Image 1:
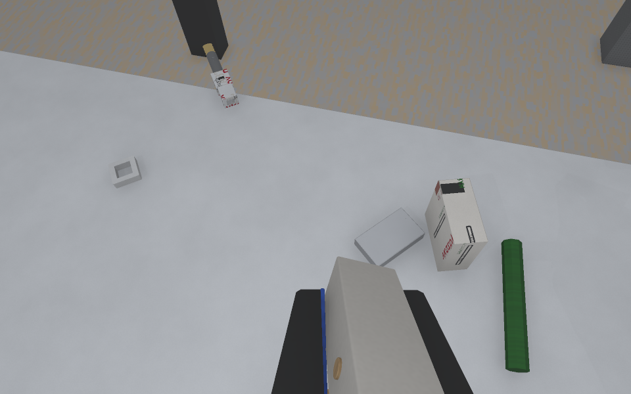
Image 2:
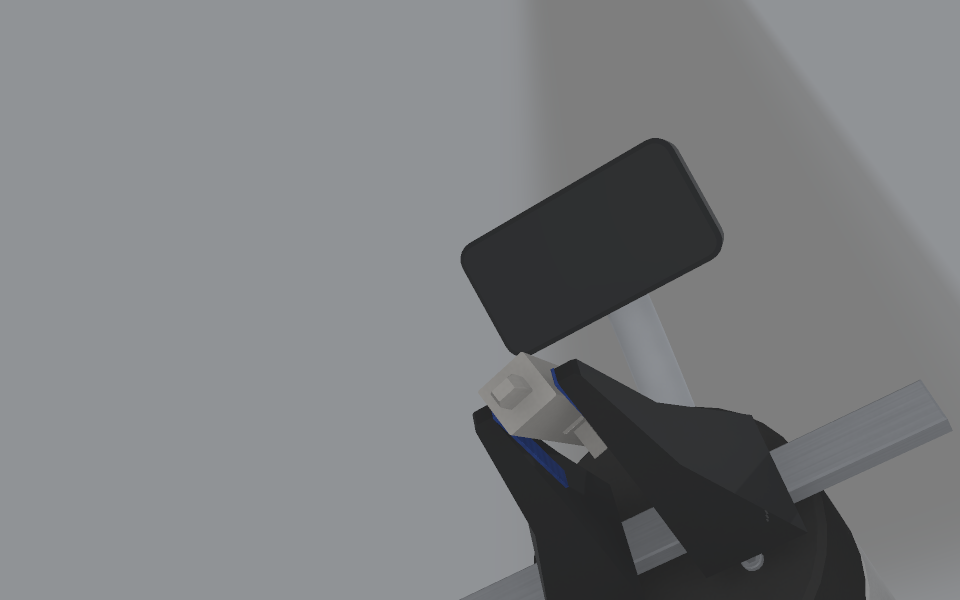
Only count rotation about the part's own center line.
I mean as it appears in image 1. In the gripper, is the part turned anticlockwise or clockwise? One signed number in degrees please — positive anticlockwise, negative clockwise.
-13.9
